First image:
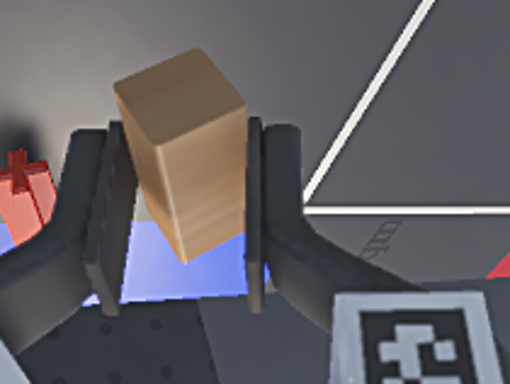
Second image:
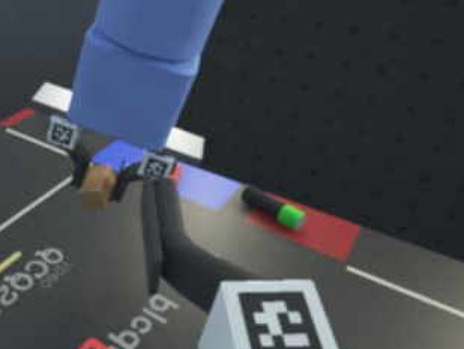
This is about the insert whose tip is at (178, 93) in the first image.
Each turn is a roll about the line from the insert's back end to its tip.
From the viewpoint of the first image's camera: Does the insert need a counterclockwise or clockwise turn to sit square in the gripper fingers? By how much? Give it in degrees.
clockwise, 32°
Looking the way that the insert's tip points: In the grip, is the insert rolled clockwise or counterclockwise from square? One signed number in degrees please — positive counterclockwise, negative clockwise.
-32
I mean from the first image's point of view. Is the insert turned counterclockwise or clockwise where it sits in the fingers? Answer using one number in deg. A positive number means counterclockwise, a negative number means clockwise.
+32
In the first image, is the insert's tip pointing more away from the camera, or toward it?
toward
